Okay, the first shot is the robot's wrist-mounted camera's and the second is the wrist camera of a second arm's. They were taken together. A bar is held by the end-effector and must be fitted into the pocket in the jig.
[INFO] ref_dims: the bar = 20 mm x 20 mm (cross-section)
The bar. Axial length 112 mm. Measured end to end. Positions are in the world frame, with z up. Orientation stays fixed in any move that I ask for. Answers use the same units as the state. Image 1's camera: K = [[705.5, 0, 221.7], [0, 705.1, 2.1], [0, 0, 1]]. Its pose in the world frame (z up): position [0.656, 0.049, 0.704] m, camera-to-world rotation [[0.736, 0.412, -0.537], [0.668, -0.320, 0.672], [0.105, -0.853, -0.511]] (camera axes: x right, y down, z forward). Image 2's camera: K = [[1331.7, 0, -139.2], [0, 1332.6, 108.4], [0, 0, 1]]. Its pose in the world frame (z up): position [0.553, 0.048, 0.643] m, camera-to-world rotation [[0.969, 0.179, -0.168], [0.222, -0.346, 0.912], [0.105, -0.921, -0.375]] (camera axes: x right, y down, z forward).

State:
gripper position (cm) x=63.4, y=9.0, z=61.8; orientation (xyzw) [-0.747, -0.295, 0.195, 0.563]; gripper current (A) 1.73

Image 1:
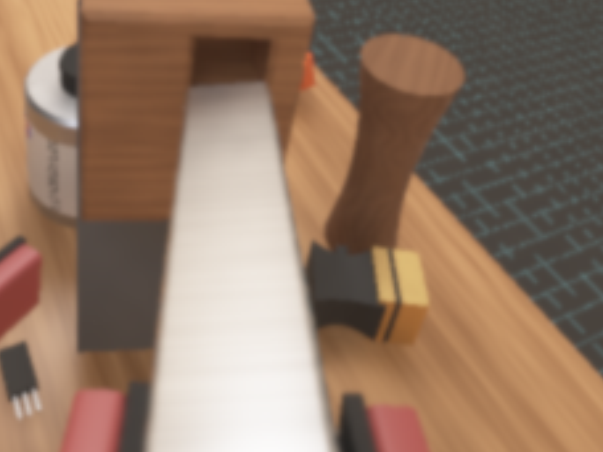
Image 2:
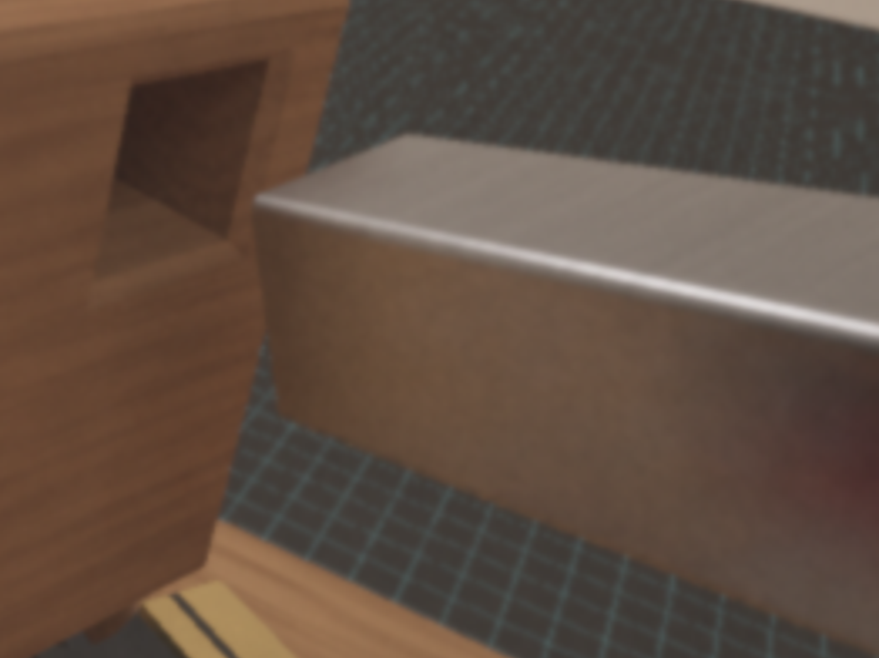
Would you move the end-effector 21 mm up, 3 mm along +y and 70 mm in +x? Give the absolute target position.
x=70.4, y=9.3, z=63.9
